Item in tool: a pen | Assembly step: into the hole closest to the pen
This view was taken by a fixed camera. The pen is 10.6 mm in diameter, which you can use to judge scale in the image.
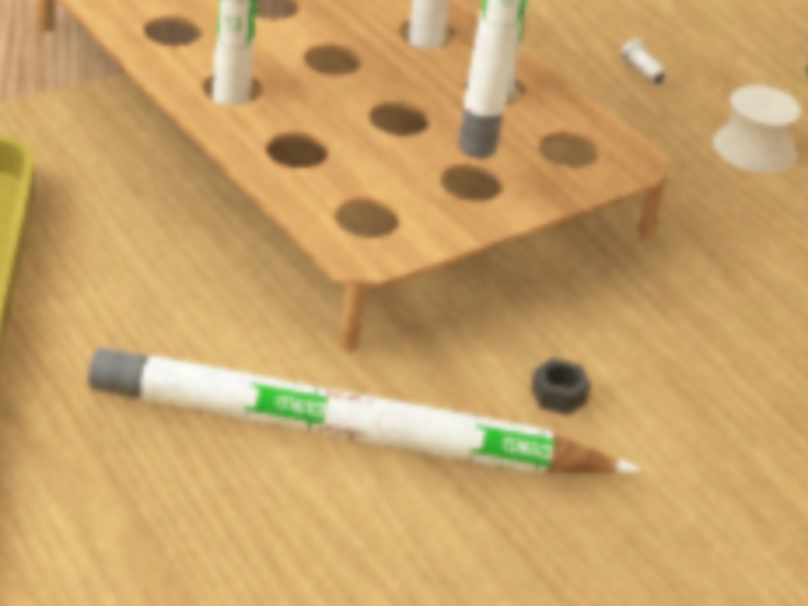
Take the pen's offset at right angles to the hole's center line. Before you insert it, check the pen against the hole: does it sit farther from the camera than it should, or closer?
Closer

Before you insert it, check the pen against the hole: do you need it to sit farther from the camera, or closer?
Farther

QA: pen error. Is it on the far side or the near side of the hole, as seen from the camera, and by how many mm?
Near side, 3.8 mm

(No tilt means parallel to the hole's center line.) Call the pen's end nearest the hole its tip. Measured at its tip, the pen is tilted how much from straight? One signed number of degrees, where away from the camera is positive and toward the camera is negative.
-5.7°

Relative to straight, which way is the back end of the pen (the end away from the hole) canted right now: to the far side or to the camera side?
Far side

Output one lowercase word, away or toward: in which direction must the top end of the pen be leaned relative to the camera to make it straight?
toward
